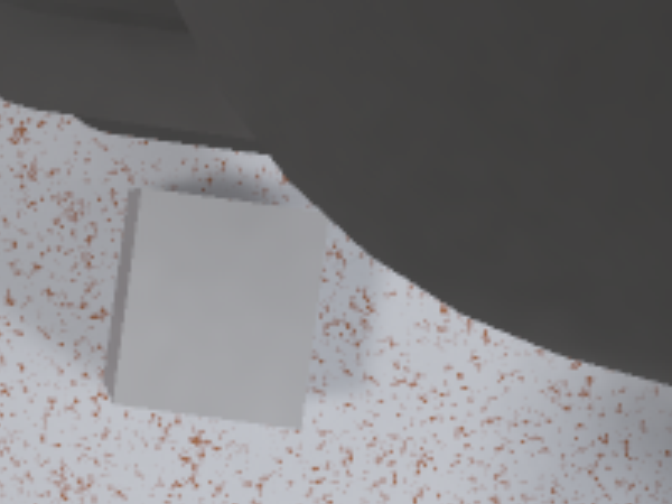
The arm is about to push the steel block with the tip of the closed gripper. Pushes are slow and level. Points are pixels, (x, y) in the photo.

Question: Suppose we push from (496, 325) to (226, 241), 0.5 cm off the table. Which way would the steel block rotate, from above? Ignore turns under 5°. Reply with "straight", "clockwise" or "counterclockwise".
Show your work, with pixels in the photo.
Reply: In the photo, it goes mostly left.
The center of mass is at (209, 302). Projected to the push's height, it's at (202, 299).
The push's line passes above the center of mass.
Pushing left, above the center of mass, turns it counterclockwise.
Answer: counterclockwise
